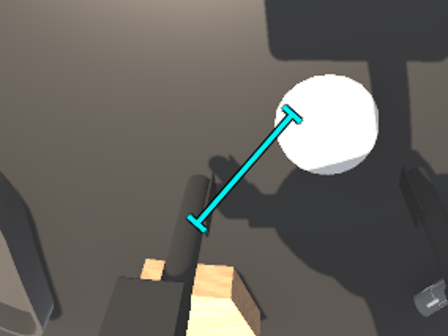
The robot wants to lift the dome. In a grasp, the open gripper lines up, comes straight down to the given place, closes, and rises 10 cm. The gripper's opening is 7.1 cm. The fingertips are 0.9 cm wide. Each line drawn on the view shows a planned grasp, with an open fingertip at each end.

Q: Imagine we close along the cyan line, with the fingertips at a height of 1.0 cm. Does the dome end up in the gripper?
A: No.
